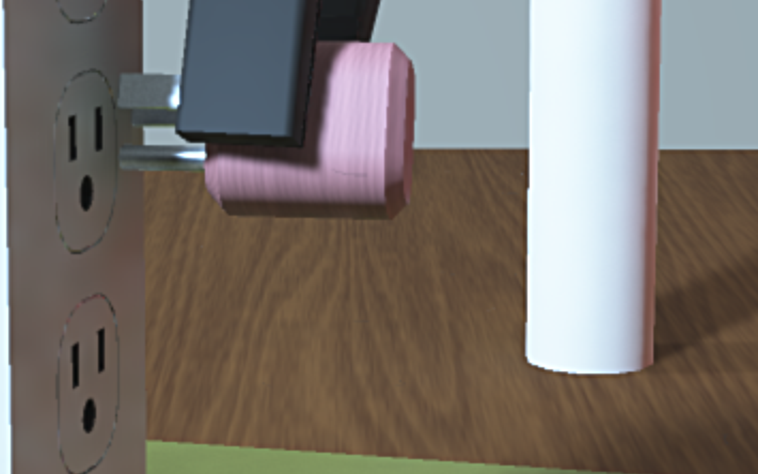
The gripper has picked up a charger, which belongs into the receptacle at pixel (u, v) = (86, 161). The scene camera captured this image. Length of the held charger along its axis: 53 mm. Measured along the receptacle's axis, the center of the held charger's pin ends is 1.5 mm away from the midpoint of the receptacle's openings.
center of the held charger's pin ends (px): [123, 126]
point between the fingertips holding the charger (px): [264, 162]
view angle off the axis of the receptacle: 68°
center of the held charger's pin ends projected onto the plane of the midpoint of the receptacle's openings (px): [116, 126]
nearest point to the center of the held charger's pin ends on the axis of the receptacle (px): [93, 161]
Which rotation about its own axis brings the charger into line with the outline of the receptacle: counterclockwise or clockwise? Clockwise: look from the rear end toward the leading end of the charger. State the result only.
counterclockwise
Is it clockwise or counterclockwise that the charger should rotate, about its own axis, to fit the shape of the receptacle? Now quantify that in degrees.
counterclockwise, 23°
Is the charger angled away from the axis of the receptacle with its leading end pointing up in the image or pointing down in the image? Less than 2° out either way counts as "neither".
neither
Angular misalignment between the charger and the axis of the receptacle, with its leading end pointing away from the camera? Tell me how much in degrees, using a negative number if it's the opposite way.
-8
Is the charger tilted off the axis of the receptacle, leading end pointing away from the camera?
no
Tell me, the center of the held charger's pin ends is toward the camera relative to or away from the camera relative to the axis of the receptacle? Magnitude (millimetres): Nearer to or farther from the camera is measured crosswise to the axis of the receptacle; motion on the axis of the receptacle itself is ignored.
away, 14.3 mm
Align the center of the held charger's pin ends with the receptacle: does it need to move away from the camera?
no
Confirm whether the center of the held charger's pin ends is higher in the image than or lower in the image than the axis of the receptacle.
higher
